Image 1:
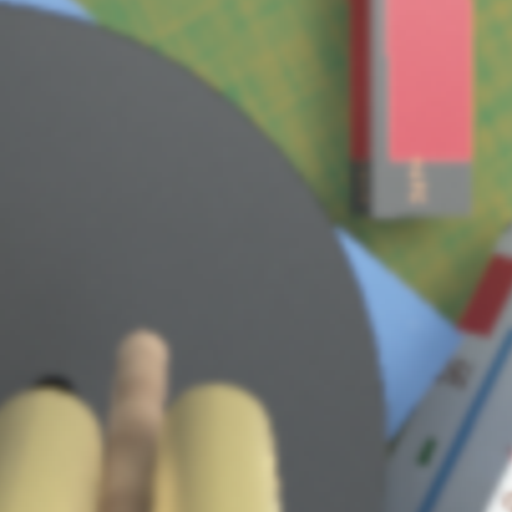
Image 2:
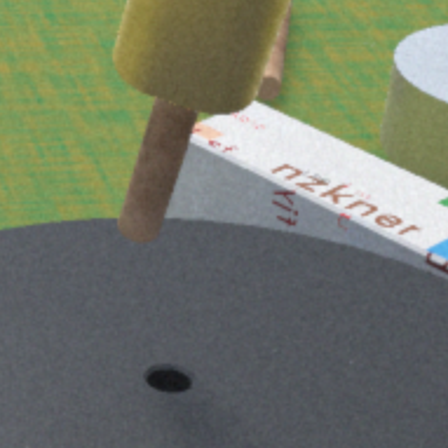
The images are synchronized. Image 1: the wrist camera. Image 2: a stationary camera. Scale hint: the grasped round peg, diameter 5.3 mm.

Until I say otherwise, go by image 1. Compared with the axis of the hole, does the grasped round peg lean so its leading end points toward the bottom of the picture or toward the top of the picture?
up
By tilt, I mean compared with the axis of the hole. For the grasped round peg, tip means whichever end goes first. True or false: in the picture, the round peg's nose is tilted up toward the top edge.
True
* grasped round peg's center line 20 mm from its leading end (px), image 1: x=135, y=420
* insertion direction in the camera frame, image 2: [-0.05, 0.78, 0.62]
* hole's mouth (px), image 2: x=169, y=378
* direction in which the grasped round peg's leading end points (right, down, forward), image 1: [-0.04, -0.23, 0.97]
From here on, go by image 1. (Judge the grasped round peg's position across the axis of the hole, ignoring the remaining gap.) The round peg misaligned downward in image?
No
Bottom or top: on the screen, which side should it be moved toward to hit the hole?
bottom
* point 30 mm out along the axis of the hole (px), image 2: x=196, y=155
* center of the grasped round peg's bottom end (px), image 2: x=138, y=226
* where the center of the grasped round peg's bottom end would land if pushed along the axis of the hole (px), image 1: x=108, y=339
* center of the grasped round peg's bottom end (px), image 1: x=142, y=355
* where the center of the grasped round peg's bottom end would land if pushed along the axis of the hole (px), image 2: x=127, y=339
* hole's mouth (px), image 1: x=52, y=402
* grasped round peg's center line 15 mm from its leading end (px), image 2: x=166, y=138
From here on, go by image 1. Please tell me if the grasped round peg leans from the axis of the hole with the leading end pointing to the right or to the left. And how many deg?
16° right
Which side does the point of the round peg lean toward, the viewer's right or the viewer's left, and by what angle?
The viewer's right, 16°
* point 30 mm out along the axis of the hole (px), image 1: x=113, y=445
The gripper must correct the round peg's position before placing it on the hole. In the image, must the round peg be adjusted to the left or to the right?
To the left
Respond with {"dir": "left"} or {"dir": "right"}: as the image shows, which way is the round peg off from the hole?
{"dir": "right"}
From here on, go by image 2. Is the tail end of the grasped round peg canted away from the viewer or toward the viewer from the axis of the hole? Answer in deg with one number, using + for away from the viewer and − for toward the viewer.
-19
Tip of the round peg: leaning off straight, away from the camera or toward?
Away
